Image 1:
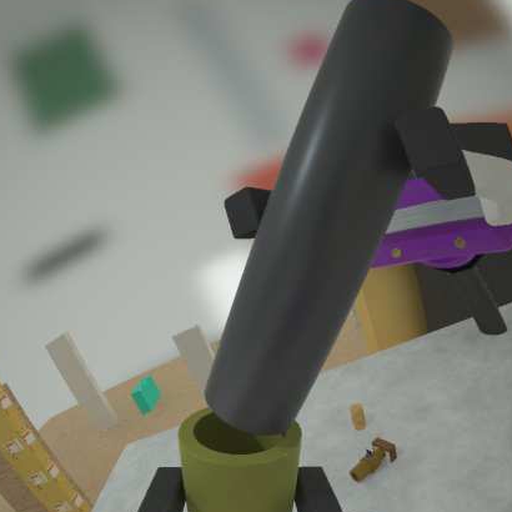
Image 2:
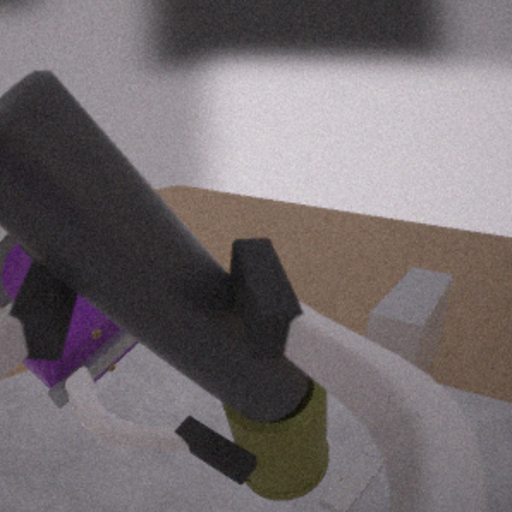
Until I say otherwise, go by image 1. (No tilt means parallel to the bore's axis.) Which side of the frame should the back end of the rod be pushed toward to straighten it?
Left
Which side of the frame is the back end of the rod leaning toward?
Right
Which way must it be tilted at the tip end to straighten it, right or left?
right
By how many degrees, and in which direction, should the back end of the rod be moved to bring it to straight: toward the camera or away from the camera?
10°, away from the camera
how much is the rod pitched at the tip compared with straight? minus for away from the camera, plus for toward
-10°
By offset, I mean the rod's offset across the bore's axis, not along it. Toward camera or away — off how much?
1.4 mm away from the camera.
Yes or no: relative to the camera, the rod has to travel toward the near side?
Yes
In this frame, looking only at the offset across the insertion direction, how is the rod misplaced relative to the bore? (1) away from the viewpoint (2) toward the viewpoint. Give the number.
1
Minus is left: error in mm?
2.8 mm
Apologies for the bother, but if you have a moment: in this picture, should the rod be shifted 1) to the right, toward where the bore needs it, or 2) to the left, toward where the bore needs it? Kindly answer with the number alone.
2
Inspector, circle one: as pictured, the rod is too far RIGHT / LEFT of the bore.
Right
